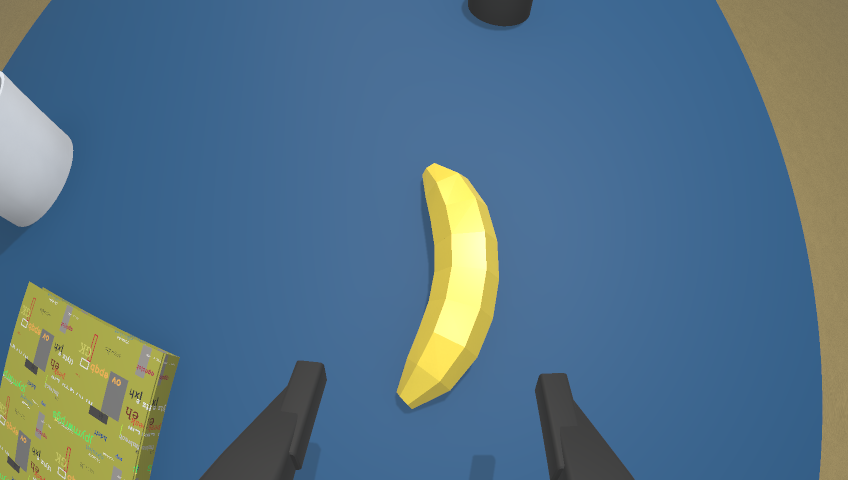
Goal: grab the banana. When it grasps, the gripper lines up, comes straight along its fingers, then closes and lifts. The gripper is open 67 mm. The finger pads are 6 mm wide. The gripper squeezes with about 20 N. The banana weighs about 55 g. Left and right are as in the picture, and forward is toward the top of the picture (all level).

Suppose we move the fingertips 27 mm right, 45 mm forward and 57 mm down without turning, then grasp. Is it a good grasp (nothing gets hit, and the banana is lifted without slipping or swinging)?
Yes.

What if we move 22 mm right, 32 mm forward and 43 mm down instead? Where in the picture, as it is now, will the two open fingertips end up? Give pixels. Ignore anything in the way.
(404, 303) and (558, 309)

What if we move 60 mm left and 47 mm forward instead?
(187, 235) and (352, 244)

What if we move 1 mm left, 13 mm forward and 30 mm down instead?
(344, 343) and (515, 351)
